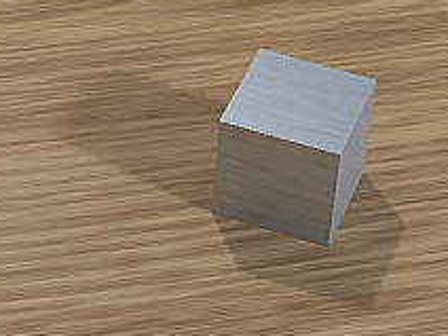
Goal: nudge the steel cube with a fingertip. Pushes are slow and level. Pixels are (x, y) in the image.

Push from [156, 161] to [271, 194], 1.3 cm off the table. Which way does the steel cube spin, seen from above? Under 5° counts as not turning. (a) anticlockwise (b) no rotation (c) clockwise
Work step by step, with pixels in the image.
In the image, it goes mostly right.
The center of mass is at [293, 147]. Projected to the push's height, it's at [292, 159].
The push's line passes below the center of mass.
Pushing right, below the center of mass, turns it counterclockwise.
Answer: a
